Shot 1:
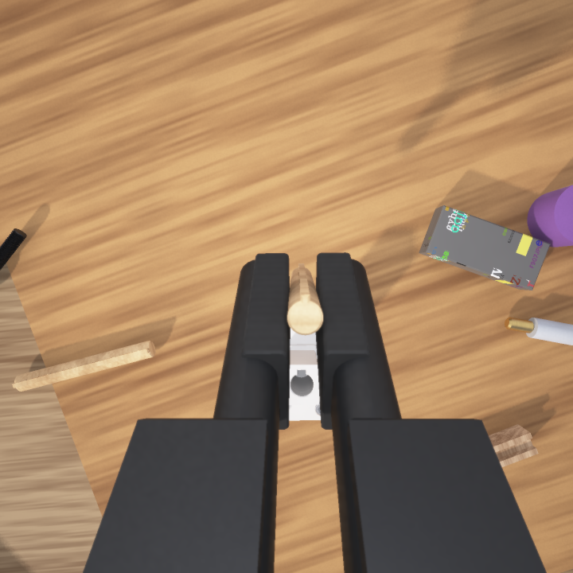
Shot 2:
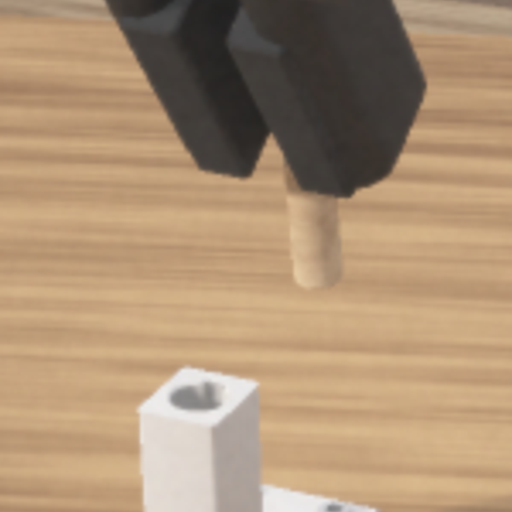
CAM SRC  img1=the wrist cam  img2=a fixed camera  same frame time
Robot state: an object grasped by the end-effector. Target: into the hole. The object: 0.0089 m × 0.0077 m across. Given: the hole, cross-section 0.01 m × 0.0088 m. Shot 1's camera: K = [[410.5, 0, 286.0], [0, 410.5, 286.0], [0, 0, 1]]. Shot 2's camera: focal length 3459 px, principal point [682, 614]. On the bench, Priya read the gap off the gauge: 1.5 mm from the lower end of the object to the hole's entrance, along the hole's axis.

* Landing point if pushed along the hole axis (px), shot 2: [319, 286]

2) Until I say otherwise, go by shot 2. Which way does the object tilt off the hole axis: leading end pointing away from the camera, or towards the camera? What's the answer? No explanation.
Away
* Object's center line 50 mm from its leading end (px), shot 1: [304, 305]
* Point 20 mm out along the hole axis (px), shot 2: [193, 274]
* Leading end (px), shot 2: [319, 278]
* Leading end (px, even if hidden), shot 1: [301, 276]

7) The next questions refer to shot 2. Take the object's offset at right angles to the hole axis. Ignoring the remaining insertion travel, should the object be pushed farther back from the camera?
No.

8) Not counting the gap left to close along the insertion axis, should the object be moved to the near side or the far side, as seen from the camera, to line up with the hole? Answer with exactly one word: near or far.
near
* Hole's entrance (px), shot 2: [199, 396]
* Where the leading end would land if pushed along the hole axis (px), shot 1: [301, 276]
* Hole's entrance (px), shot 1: [302, 384]
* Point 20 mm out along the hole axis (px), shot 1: [302, 402]
